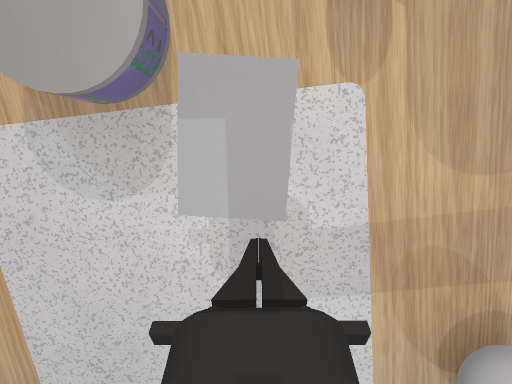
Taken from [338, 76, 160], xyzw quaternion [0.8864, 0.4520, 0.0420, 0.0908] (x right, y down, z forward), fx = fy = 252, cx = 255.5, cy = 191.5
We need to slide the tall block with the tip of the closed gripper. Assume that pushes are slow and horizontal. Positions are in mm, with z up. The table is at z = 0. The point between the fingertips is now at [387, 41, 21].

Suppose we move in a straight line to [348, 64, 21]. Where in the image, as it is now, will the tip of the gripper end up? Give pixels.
[251, 169]

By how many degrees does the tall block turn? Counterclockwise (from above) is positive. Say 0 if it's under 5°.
0

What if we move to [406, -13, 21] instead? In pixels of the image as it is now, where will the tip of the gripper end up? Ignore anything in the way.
[207, 316]

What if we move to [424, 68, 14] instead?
[329, 261]

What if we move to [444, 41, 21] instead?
[312, 315]

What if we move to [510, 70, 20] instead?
[406, 363]

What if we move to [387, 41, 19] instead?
[260, 243]
